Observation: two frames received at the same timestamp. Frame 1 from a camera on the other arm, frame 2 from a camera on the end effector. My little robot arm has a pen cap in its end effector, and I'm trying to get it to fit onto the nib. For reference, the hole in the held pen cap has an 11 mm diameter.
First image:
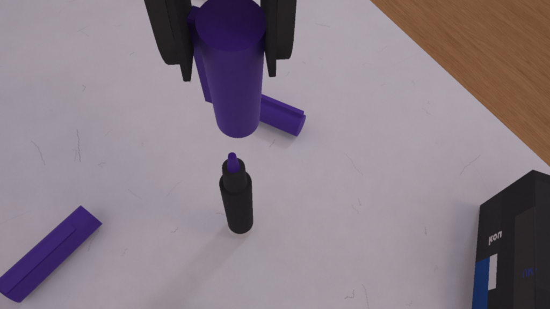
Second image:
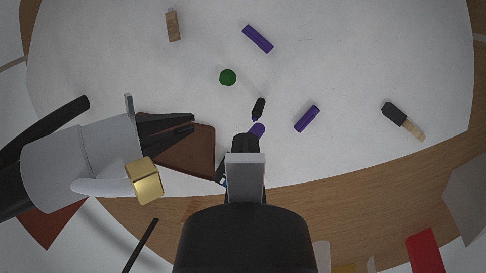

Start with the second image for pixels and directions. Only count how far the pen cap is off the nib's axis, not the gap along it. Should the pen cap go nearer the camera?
Yes
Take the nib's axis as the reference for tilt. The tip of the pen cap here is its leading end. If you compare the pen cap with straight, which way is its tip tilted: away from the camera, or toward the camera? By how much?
Toward the camera, 4 degrees
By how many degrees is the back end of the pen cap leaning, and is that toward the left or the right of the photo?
12°, toward the left.
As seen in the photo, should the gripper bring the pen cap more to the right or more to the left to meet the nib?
It should bring it more to the left.
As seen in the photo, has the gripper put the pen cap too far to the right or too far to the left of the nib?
It has put it too far to the right.
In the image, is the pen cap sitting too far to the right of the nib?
Yes
